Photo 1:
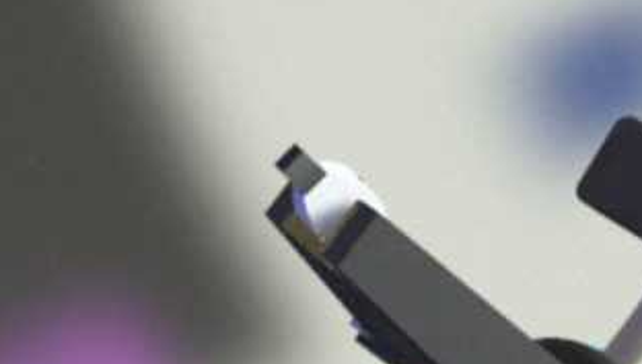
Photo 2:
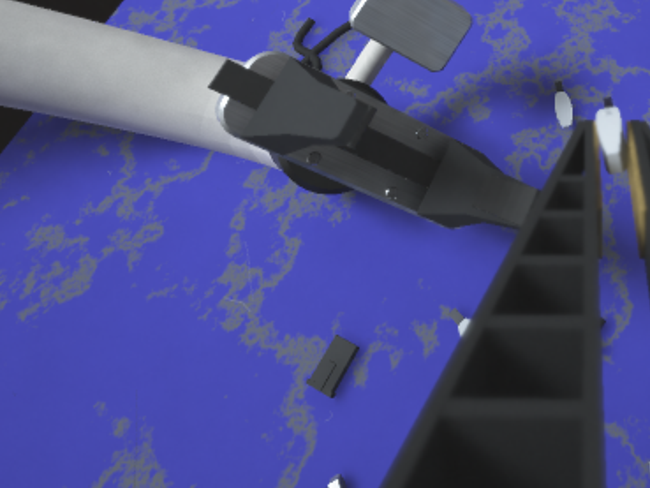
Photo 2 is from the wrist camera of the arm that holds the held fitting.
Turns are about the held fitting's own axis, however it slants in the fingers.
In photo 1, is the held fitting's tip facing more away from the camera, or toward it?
toward

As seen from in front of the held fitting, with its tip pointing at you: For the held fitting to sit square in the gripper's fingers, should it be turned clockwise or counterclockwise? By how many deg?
counterclockwise, 10 deg

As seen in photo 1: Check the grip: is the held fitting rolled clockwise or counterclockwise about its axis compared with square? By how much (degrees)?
clockwise, 10 deg

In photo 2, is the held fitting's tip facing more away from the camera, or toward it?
away
